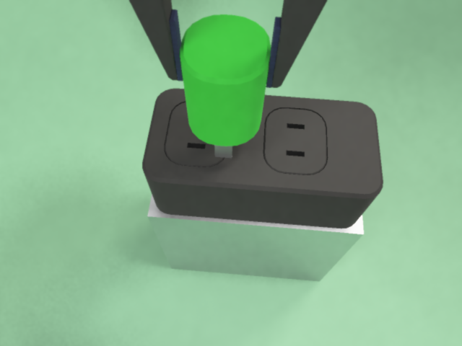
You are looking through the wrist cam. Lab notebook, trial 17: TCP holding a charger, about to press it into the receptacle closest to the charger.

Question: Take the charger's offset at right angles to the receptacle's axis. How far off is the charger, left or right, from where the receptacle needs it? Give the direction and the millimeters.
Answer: 10 mm right

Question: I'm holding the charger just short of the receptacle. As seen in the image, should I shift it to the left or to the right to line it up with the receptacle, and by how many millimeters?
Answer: To the left, 10 mm

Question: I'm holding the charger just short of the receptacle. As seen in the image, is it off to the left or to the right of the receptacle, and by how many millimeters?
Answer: To the right, 10 mm

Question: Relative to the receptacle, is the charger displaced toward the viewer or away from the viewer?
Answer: Toward the viewer

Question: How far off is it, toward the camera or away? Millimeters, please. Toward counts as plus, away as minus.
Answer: +7 mm
